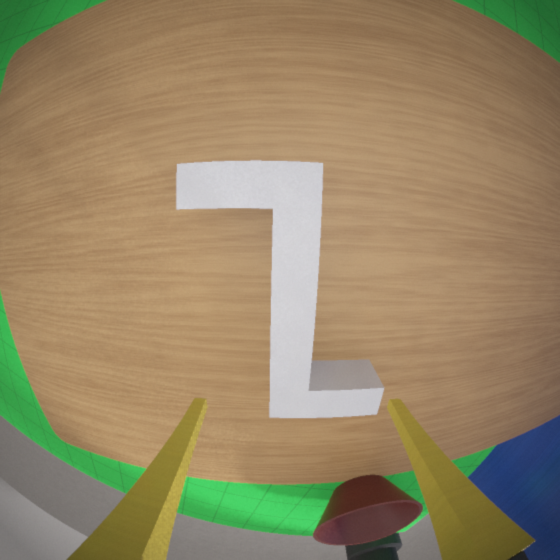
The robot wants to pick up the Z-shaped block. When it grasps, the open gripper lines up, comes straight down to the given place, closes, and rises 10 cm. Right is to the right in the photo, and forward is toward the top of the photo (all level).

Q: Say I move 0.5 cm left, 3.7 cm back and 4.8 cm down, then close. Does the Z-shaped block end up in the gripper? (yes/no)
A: no

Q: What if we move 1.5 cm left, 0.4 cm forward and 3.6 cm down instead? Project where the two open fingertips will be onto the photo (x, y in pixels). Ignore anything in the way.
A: (194, 351) and (341, 356)

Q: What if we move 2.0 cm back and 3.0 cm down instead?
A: (225, 395) and (364, 396)
